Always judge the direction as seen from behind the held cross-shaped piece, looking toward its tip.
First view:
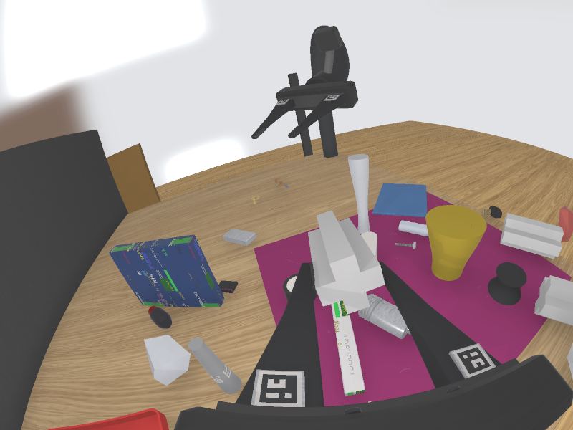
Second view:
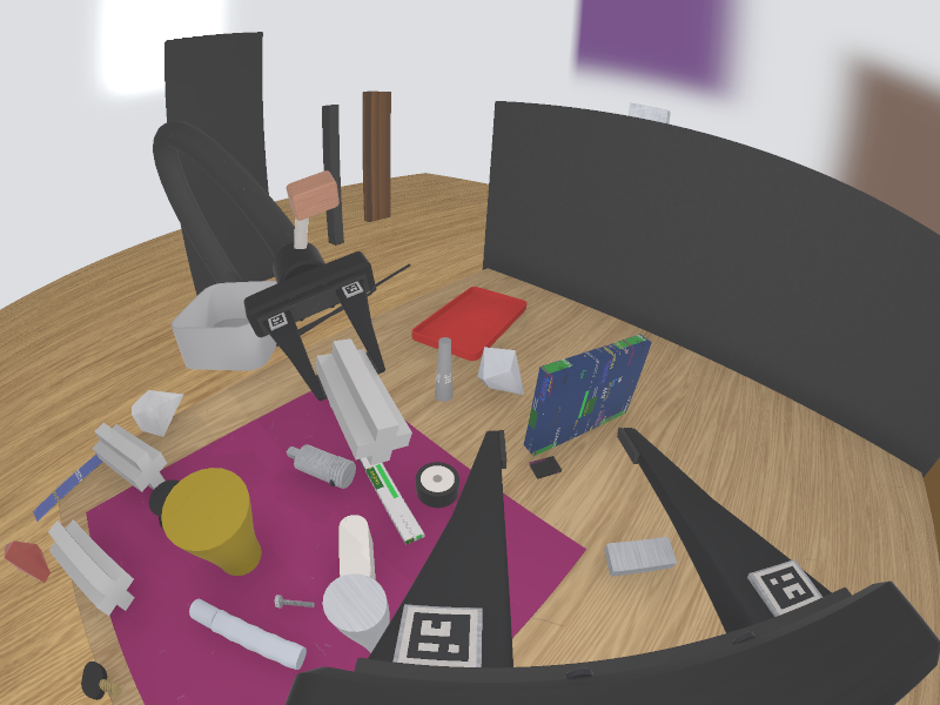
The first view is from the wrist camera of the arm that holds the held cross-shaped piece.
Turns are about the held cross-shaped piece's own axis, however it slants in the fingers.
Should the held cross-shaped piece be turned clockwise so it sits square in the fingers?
yes
